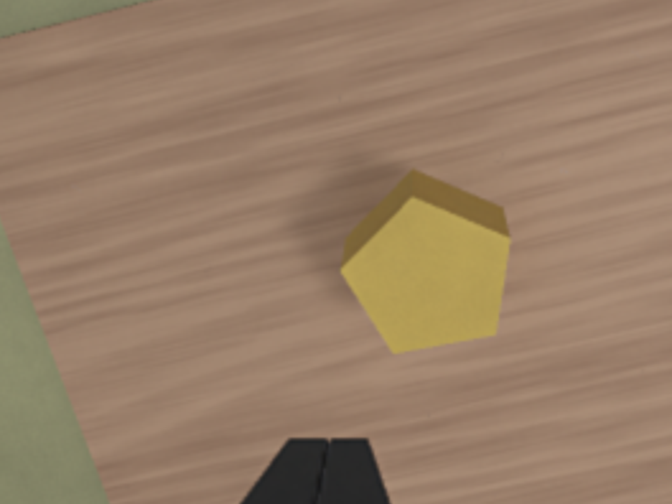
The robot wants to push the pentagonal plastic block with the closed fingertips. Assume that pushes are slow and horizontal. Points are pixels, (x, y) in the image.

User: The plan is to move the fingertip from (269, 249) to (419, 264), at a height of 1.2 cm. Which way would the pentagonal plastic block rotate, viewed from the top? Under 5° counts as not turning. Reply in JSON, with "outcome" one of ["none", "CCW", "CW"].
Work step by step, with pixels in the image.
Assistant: In the image, it goes mostly right.
The center of mass is at (430, 262).
The push's line passes through the center of mass.
Pushing right, through the center of mass, slides it with almost no turn.
Answer: {"outcome": "none"}
